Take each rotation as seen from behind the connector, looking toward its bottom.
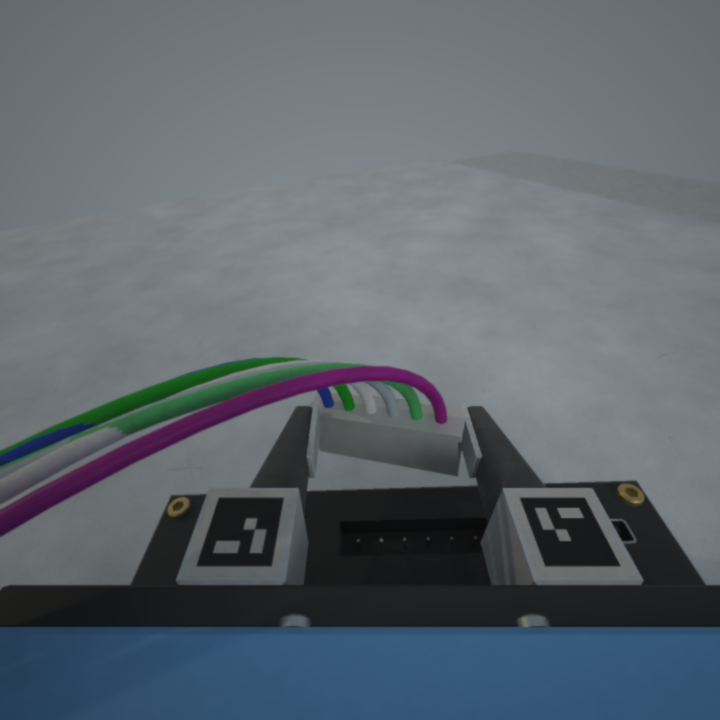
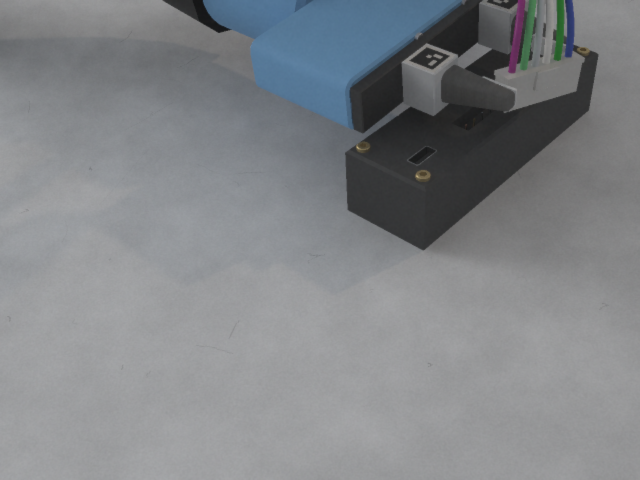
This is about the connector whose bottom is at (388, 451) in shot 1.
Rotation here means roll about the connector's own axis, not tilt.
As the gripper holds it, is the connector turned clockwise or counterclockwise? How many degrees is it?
clockwise, 18.9°
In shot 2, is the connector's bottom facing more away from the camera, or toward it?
away
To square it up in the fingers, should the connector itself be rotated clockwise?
no
